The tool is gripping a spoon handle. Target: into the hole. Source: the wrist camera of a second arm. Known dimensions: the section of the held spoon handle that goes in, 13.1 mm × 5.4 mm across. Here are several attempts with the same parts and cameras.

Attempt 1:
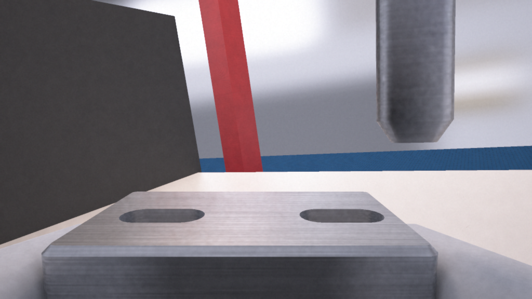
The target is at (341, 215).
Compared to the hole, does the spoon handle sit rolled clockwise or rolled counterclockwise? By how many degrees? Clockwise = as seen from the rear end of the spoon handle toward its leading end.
11° clockwise

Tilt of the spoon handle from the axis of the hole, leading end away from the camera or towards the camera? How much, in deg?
1° towards
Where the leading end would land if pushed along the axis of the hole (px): (409, 218)

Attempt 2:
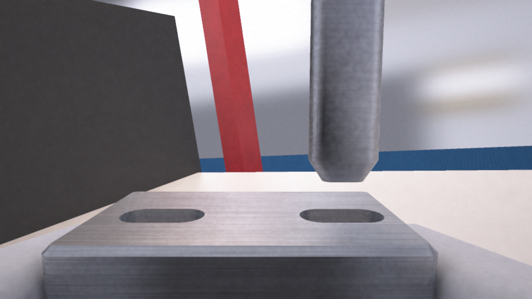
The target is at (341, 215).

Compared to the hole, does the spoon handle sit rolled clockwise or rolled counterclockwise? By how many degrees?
0°

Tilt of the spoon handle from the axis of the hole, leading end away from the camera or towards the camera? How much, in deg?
0°
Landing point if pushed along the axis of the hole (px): (341, 215)

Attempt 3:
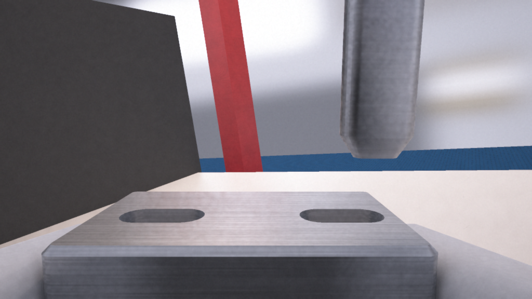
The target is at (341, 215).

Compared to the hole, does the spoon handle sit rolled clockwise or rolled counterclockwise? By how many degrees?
0°

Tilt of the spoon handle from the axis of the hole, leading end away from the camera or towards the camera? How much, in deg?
3° away
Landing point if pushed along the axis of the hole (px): (372, 219)
